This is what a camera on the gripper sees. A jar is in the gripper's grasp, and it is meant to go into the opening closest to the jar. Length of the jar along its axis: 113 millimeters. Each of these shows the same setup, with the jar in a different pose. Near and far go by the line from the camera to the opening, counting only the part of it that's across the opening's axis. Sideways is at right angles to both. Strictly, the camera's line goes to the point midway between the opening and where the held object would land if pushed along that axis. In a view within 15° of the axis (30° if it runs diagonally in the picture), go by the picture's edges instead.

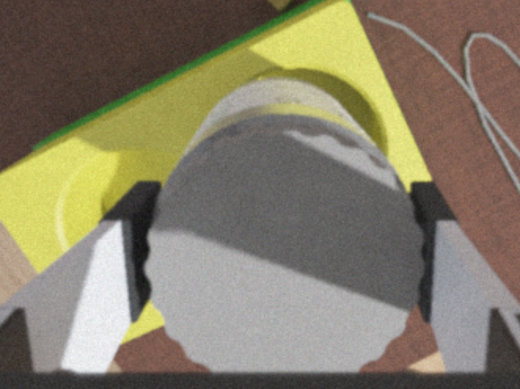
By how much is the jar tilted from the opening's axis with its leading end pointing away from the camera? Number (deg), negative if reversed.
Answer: 5
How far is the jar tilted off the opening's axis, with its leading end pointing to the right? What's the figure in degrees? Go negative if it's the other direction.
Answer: -4
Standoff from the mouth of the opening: 7.8 mm

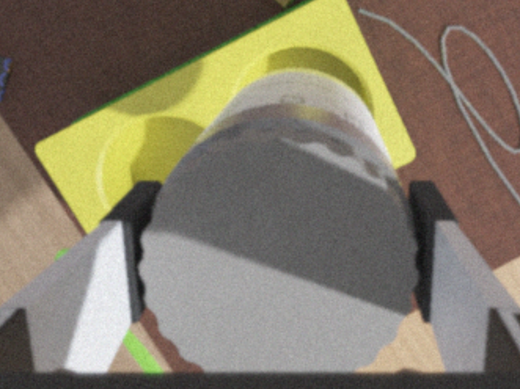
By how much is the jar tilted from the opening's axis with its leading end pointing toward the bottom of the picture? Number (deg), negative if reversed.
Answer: 0
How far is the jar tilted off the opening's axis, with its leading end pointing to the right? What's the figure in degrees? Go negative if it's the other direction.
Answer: 0
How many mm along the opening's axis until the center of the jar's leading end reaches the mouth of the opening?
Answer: Hard to tell from nearly end-on: about 55 to 87 mm. A look from the side would settle it.

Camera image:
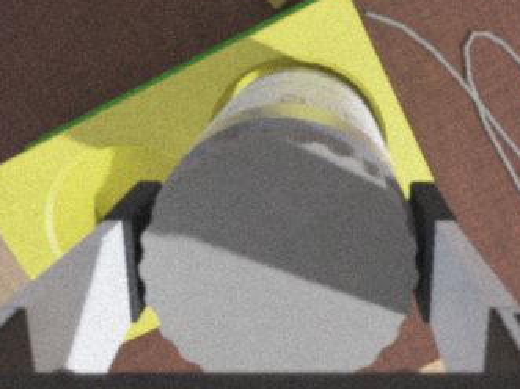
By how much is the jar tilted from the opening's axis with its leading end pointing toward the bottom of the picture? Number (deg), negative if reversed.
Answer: 0
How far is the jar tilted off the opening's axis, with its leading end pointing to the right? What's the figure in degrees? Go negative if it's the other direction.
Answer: 0
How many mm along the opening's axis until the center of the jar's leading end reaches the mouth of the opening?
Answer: Hard to tell from nearly end-on: about 0 to 21 mm. A look from the side would settle it.

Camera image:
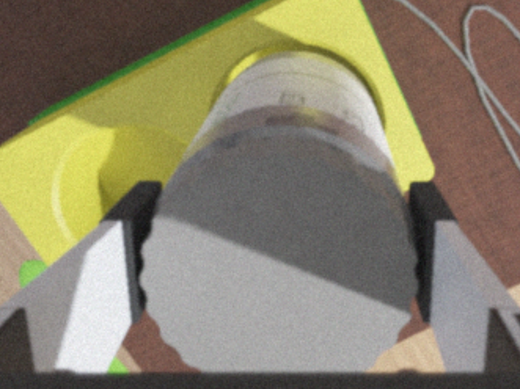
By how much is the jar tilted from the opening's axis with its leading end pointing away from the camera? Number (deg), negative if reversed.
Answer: 0
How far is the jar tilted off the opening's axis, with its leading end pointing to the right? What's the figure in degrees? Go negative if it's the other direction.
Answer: 0
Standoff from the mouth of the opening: 8.7 mm

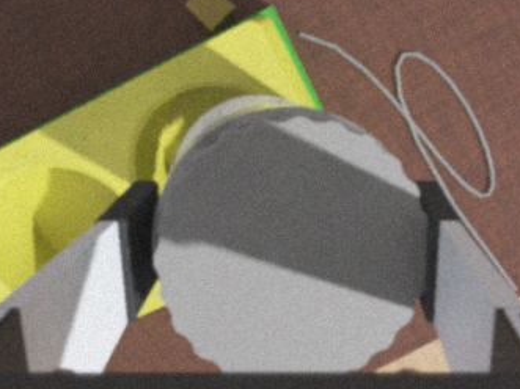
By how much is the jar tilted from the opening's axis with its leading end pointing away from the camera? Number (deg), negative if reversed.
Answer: 10
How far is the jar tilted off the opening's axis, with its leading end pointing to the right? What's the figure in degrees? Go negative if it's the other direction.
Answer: -6
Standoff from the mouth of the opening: 9.6 mm

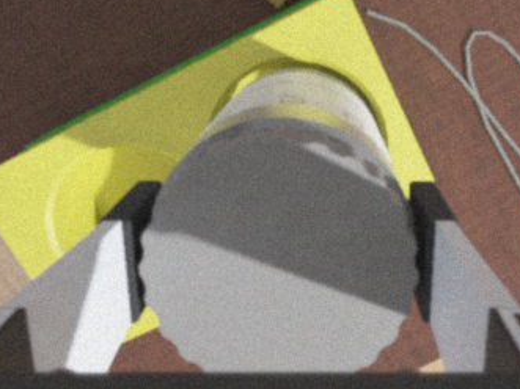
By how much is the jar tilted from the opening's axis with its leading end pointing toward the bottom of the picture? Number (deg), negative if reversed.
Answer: 0
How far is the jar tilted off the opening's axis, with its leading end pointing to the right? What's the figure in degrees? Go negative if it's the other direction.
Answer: 0
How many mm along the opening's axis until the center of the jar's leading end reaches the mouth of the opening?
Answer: Hard to tell from nearly end-on: about 0 to 21 mm. A look from the side would settle it.

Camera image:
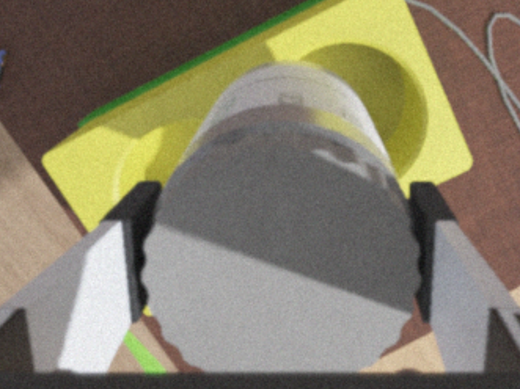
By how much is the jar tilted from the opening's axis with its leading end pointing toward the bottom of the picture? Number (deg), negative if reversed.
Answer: 0
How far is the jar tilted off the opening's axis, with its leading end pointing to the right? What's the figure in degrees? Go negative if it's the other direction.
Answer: 0
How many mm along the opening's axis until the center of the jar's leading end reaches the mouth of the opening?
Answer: Hard to tell from nearly end-on: about 21 to 49 mm. A look from the side would settle it.

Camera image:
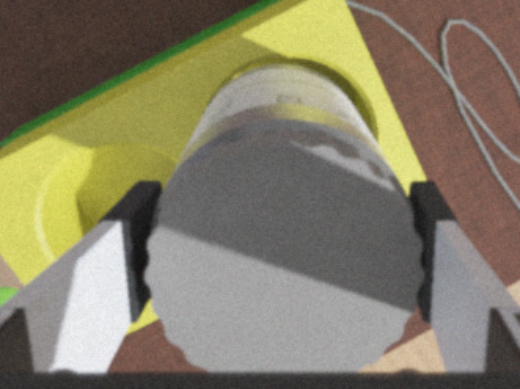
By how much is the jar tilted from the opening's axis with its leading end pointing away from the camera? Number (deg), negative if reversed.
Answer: 2
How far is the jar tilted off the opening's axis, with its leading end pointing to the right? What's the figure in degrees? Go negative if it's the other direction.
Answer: 1
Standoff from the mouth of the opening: 5.1 mm
